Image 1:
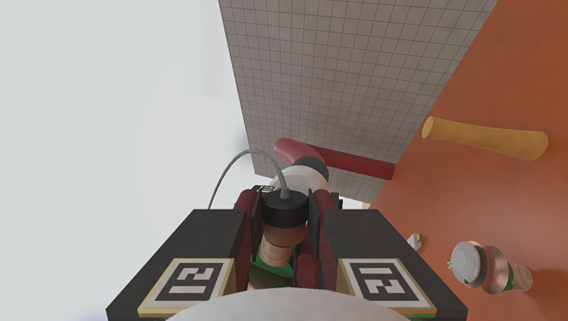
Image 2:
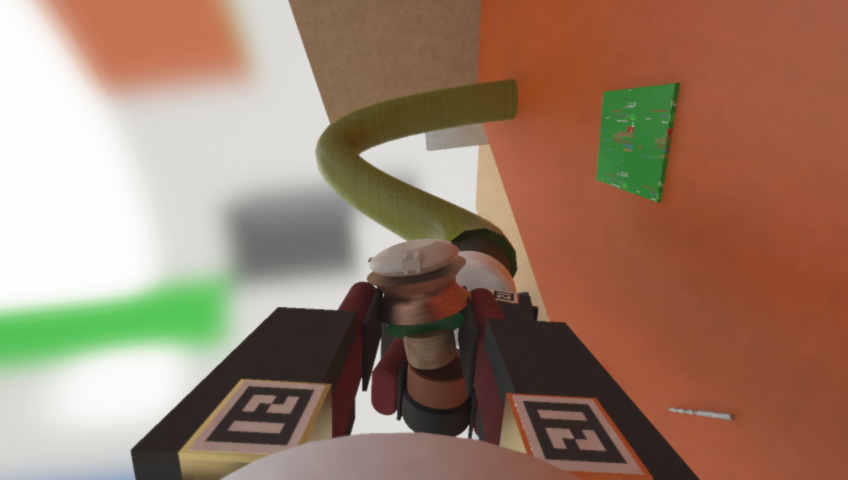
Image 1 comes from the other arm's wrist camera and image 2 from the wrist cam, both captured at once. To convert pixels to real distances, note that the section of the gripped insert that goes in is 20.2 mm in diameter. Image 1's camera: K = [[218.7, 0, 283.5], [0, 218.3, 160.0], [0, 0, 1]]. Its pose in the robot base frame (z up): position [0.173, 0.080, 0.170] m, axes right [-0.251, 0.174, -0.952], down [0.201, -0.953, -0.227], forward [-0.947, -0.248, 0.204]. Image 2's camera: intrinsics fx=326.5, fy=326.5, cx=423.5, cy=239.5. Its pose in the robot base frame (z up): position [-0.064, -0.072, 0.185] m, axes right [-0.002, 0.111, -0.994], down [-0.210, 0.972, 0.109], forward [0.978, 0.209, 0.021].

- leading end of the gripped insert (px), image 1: [279, 237]
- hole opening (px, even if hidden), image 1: [284, 234]
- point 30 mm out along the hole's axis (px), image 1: [284, 276]
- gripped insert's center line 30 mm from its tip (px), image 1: [268, 277]
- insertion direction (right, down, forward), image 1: [0.01, -0.98, -0.21]
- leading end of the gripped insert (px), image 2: [432, 355]
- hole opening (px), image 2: [440, 362]
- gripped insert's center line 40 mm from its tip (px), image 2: [414, 260]
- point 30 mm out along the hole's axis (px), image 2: [445, 291]
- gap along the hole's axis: 2.4 mm
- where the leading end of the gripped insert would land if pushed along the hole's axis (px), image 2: [431, 360]
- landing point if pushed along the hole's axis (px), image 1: [279, 234]

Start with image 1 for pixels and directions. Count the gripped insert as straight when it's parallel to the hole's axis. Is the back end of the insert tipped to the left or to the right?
left

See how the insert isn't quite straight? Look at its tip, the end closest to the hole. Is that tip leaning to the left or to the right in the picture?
Right

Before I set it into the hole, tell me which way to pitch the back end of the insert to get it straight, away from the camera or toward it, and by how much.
Toward the camera by 2°
